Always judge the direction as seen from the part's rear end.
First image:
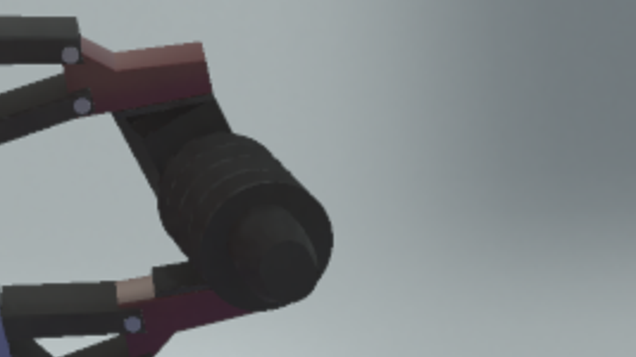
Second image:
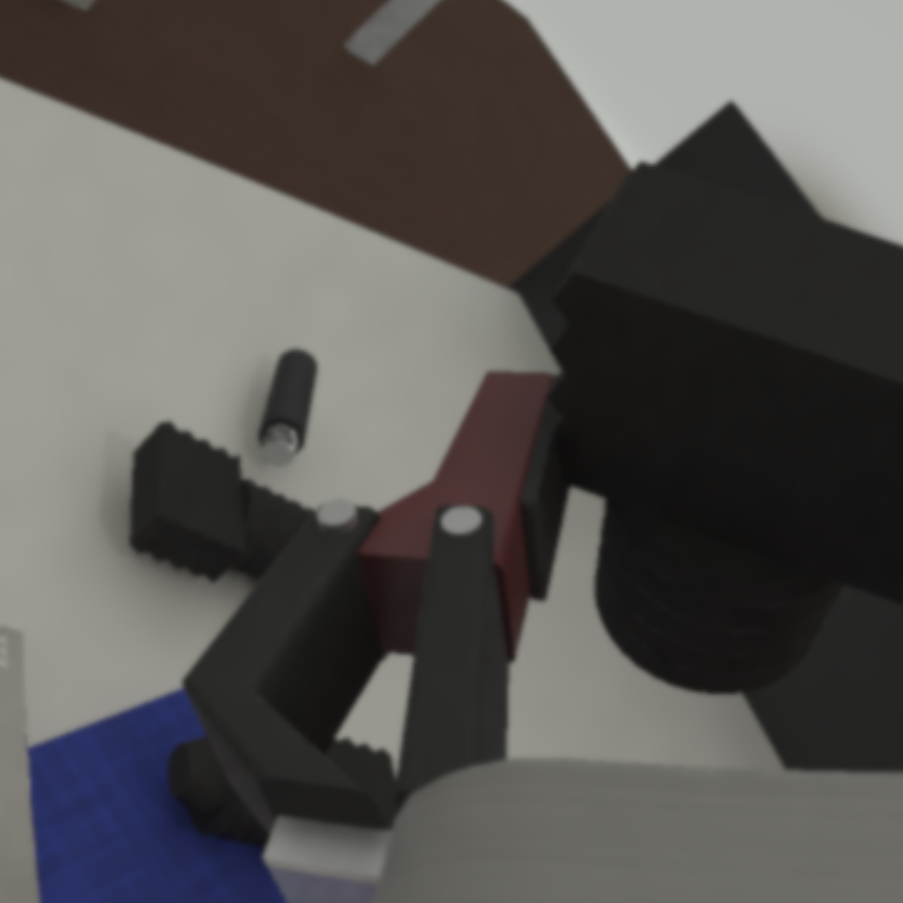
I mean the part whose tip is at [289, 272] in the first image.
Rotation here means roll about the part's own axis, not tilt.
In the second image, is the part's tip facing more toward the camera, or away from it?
Away
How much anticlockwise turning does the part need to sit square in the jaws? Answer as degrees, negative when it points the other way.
15
